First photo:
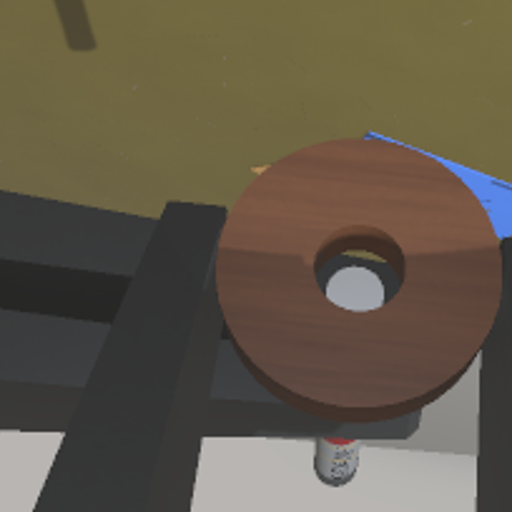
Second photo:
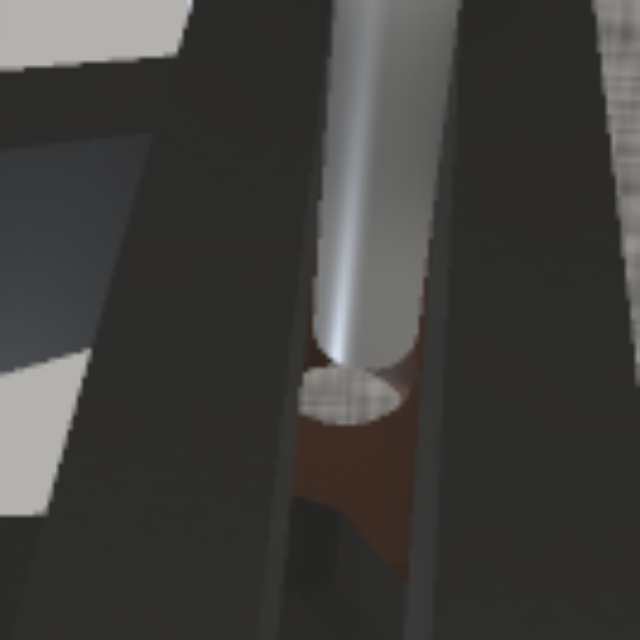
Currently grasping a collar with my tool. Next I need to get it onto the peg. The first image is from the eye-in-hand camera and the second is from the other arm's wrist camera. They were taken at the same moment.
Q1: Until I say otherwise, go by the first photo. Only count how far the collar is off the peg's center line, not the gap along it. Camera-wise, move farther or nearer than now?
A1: Farther

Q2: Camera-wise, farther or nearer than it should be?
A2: Nearer

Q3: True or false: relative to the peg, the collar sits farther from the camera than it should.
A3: False
